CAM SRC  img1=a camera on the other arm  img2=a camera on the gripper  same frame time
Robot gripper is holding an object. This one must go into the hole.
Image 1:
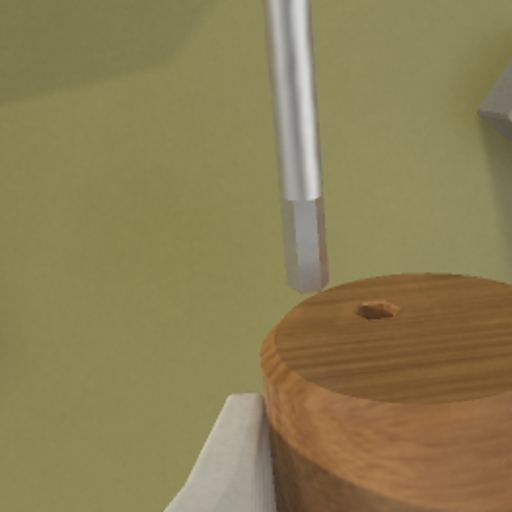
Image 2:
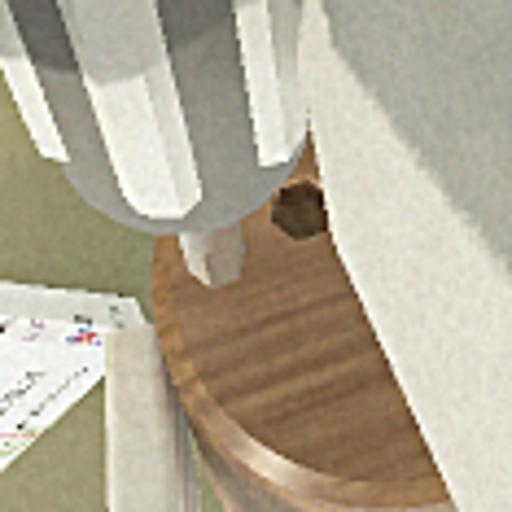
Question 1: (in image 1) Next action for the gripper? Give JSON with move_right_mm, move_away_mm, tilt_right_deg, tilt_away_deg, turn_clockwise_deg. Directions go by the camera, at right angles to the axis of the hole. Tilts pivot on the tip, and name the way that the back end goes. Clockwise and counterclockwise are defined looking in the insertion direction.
{"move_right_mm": 7.2, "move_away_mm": 4.1, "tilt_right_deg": 0, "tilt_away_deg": 0, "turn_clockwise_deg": 1}
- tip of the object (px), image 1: (308, 286)
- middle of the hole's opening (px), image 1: (376, 309)
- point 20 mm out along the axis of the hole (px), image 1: (368, 128)
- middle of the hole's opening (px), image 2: (302, 208)
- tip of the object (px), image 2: (216, 261)
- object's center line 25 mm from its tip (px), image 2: (191, 159)
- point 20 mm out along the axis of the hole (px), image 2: (292, 126)
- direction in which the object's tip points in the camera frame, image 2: [0.07, 0.39, 0.92]
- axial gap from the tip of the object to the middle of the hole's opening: 5 mm
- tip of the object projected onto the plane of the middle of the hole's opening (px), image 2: (221, 278)
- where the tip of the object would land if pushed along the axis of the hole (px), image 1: (311, 328)
